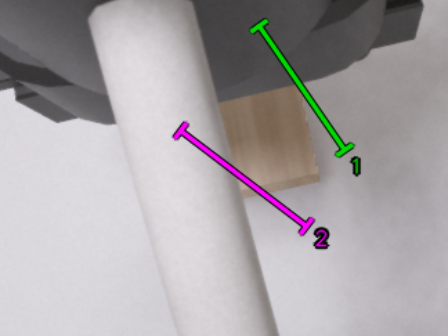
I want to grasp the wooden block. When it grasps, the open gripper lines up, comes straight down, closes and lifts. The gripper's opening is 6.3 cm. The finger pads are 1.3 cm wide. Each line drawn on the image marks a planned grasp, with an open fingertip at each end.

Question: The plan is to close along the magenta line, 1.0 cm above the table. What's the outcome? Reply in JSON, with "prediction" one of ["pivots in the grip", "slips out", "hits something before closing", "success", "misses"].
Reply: {"prediction": "slips out"}
